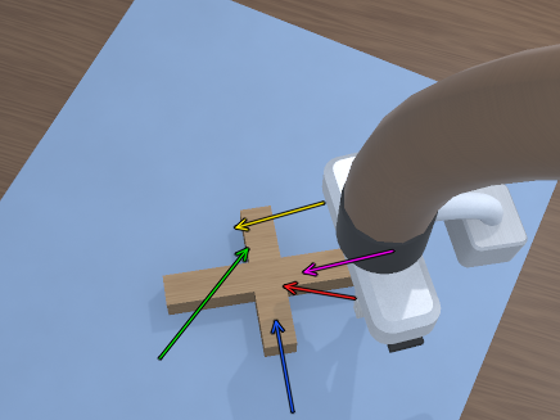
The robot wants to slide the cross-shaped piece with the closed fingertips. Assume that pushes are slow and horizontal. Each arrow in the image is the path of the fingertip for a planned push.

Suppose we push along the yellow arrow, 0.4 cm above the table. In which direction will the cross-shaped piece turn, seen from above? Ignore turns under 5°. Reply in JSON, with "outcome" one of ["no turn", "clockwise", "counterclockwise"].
{"outcome": "counterclockwise"}
